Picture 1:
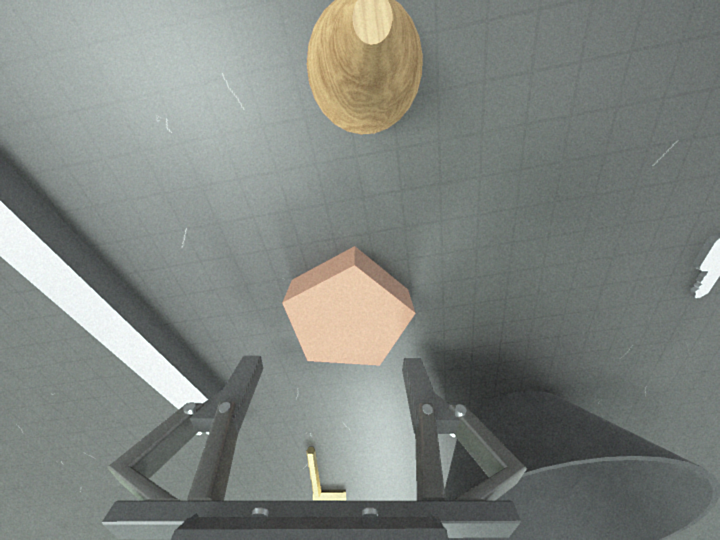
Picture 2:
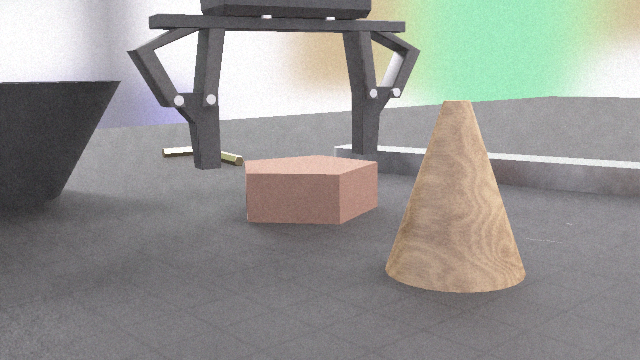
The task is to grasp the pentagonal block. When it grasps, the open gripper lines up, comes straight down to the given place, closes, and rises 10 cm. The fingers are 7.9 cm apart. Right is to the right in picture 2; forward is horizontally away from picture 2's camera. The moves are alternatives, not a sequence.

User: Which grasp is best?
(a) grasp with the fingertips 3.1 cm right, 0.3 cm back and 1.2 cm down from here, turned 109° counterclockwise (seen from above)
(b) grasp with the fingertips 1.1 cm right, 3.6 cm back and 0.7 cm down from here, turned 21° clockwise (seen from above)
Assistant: (b)

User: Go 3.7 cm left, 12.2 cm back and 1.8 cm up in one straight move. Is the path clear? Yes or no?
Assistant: Yes

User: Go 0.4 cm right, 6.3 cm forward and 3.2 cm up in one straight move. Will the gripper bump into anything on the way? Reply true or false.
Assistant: false

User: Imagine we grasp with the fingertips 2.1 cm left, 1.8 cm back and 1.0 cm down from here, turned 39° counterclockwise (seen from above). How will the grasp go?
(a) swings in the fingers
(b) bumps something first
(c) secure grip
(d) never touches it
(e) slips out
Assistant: e

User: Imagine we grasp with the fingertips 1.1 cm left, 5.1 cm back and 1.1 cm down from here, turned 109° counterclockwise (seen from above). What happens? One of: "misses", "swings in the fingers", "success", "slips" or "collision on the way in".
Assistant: slips

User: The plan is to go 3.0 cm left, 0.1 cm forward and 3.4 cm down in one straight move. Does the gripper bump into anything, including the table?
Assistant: Yes

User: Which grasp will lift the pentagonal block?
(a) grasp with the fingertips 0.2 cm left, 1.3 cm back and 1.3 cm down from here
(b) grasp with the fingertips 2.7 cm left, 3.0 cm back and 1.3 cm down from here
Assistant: (a)

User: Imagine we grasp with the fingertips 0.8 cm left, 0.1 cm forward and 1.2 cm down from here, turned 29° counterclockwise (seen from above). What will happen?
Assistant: A finger catches its edge, and pushes it aside.

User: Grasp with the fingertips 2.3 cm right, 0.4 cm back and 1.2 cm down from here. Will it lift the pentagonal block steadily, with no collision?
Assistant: No.
